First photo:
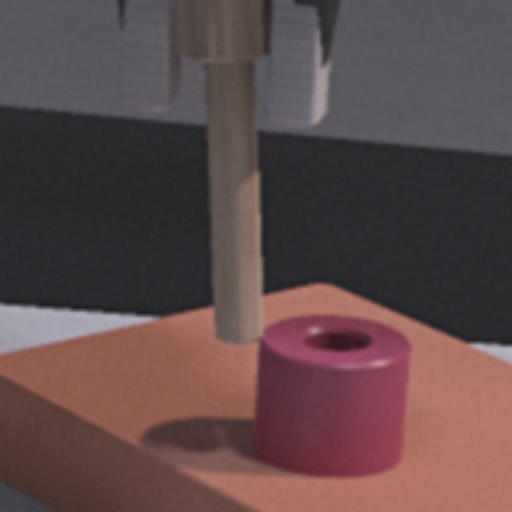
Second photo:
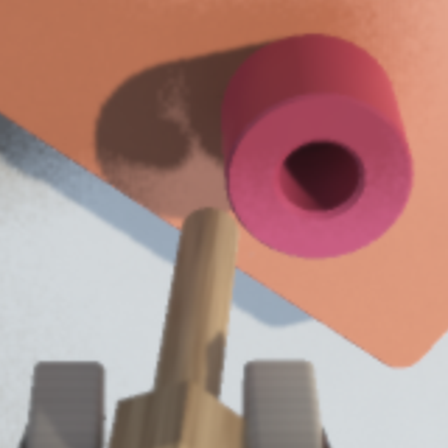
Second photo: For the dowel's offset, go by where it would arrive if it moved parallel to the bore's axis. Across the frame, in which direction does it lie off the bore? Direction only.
left
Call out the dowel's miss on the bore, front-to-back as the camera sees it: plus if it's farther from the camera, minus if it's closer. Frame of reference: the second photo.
+4 mm
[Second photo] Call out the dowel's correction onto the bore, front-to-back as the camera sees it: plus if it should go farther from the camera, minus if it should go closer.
-4 mm
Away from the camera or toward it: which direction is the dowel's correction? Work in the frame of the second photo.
Toward the camera.
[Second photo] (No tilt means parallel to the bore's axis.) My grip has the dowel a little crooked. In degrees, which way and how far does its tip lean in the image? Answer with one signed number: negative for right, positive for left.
-5°
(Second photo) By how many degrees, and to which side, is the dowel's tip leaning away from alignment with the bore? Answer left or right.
5 degrees, right
